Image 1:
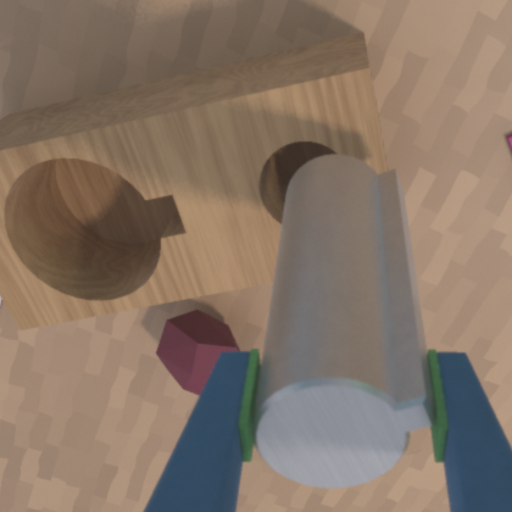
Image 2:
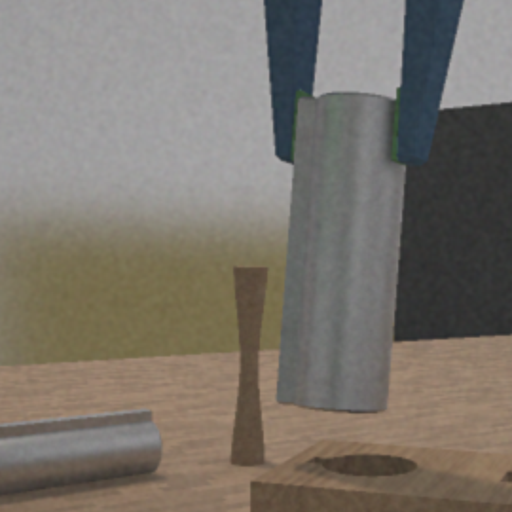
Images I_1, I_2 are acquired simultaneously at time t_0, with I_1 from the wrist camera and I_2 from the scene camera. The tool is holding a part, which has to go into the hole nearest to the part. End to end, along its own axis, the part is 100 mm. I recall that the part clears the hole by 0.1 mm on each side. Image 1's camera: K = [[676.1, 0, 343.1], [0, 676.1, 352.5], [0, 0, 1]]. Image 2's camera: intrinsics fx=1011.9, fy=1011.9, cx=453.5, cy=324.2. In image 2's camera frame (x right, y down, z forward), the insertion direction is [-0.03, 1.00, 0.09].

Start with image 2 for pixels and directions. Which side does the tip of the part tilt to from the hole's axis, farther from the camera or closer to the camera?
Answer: closer

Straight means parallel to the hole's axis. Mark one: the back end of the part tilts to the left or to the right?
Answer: right

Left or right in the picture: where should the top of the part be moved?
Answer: Left

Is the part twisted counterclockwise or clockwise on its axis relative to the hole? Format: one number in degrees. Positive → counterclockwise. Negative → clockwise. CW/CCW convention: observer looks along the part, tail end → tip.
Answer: 9

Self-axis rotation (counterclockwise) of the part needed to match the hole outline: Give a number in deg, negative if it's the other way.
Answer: -9

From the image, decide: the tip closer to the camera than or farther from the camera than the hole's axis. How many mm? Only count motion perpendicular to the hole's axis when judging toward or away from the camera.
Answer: farther, 3 mm
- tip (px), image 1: (336, 200)
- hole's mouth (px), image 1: (306, 188)
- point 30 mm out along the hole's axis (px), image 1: (301, 224)
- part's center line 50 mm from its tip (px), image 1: (334, 293)
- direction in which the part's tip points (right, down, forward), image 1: [0.00, -0.64, 0.77]
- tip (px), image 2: (340, 408)
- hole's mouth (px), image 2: (370, 464)
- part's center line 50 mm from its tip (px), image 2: (351, 254)
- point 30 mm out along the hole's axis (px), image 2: (372, 373)
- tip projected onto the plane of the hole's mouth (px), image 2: (338, 462)
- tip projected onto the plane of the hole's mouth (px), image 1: (336, 180)
